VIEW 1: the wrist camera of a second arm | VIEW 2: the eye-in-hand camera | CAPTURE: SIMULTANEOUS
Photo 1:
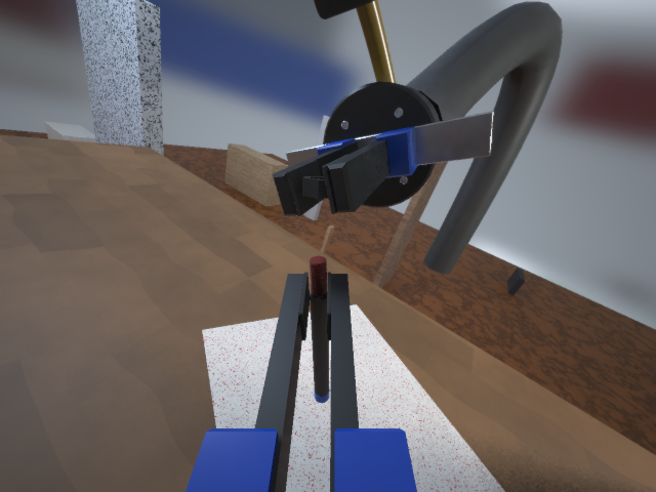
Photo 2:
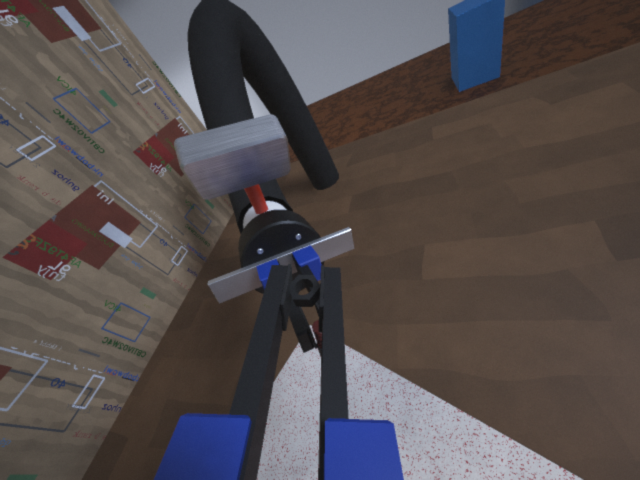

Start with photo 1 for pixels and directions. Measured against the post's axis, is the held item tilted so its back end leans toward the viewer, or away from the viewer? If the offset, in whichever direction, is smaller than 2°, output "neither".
Away

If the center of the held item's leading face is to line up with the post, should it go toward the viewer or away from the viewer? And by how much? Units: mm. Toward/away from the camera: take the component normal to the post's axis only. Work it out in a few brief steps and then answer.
Photo 1: leading end at (319, 195), post at (317, 259)
Photo 2: leading end at (306, 294), post at (319, 325)
Let g be the gap along the axis, d the offset away from photo 1's camera, and s the offset to the right in photo 1
s ≈ 1.3 mm
In photo 1 it looks 25.5 mm out along the axis: 0.88 g + 0.47 d = 25.5
In photo 2 it looks 14.9 mm out along the axis: 0.53 g - 0.83 d - 0.16 s = 14.9
Solving: g = 28.9 mm, d = 0.2 mm
Final answer: Toward, 0.2 mm

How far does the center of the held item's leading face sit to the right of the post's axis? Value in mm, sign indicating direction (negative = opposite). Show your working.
Leading end at (319, 195), post at (317, 259)
Gap along the axis ≈ 28.7 mm
Pushed straight on, it lands at (320, 259)
Its miss has a component of 3.0 px to the right
Scale that way ≈ 2.22 px/mm
Offset = 3.0 / 2.22 = 1.4 mm
Final answer: 1.4

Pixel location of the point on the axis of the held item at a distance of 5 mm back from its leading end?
(320, 182)

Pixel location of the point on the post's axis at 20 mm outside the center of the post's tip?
(316, 217)

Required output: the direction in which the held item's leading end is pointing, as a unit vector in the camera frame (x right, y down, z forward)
[-0.06, 0.93, 0.36]

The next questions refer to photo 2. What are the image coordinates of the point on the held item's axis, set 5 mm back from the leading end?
(304, 288)

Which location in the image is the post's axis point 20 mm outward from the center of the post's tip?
(312, 304)

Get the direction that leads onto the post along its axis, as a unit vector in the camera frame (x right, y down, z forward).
[0.14, 0.74, 0.66]

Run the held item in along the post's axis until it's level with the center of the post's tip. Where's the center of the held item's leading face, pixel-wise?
(317, 327)
